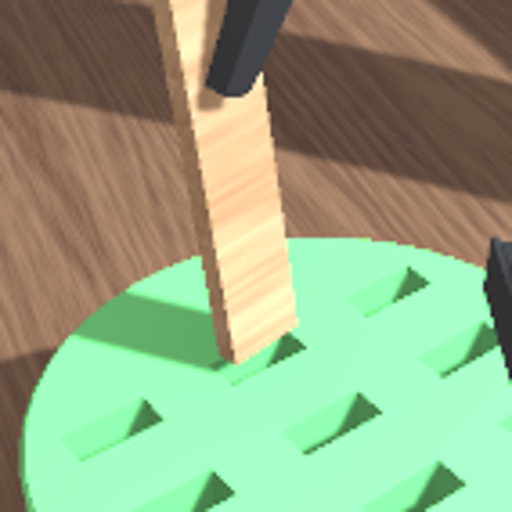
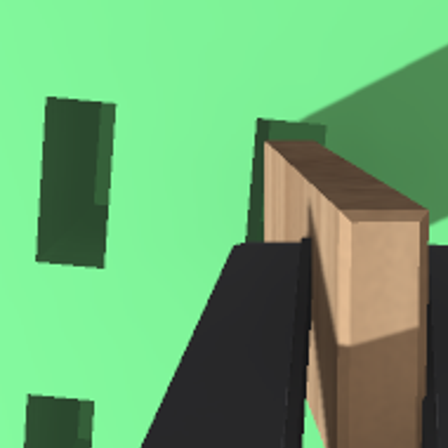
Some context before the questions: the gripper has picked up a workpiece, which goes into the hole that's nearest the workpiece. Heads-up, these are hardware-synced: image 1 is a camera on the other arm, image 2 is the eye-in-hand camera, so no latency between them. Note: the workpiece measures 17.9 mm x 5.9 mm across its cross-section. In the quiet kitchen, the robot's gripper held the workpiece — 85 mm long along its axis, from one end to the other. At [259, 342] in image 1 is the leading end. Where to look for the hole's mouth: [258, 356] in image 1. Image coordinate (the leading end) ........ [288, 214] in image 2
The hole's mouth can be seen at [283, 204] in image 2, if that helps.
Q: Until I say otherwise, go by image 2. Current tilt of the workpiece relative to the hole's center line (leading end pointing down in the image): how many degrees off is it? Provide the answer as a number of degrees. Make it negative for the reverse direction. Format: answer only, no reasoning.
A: 4
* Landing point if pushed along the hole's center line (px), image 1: [259, 353]
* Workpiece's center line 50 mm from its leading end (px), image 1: [226, 144]
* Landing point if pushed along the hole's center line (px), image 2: [289, 210]
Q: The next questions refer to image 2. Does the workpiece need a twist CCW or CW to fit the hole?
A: It needs a 5° twist CW.
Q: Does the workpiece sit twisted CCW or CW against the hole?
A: It sits twisted 5° CCW.
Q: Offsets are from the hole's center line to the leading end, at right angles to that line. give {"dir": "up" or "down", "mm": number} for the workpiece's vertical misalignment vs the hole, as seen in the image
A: {"dir": "down", "mm": 1}
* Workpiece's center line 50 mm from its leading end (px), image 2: [329, 272]
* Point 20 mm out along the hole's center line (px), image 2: [276, 233]
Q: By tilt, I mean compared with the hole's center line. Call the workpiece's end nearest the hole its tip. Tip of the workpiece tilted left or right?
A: Left
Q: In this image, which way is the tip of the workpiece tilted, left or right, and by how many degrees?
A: Left, 6 degrees
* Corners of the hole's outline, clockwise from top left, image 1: [209, 364], [284, 327], [307, 347], [232, 386]
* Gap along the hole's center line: 3 mm
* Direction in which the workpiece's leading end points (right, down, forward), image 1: [0.16, 0.81, 0.57]
